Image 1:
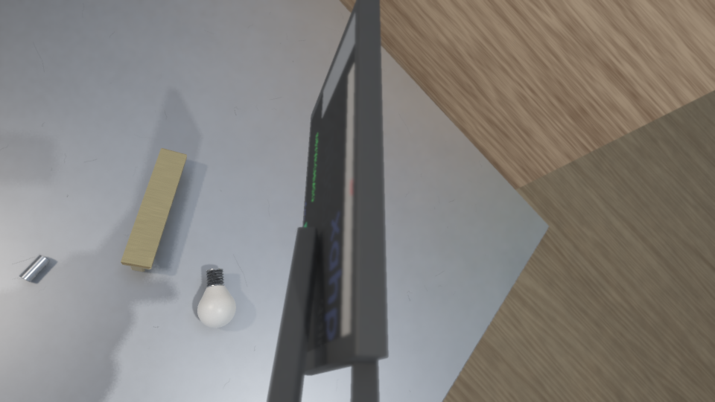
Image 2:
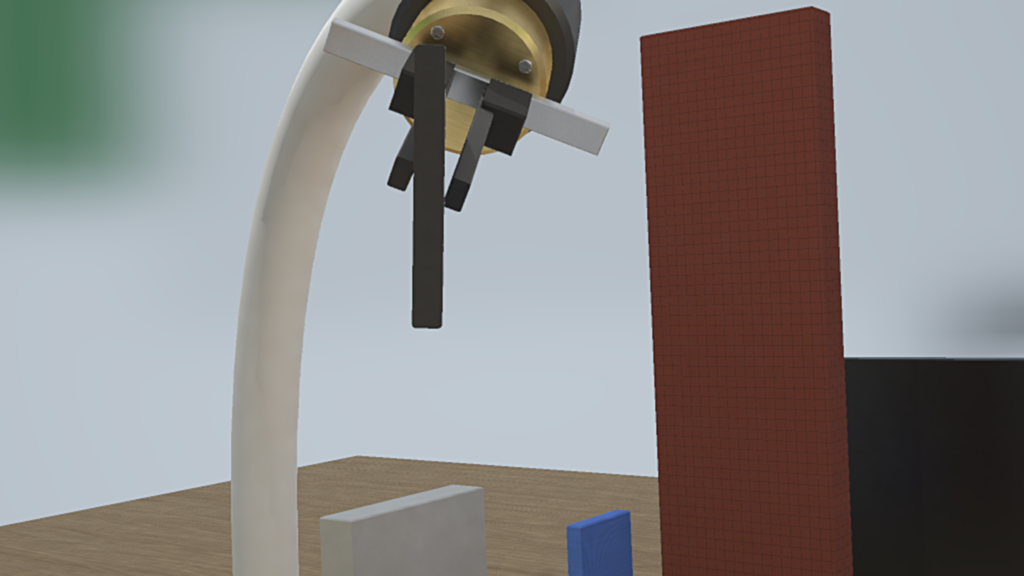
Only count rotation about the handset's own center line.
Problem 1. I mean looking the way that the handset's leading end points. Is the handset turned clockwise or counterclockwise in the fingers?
clockwise
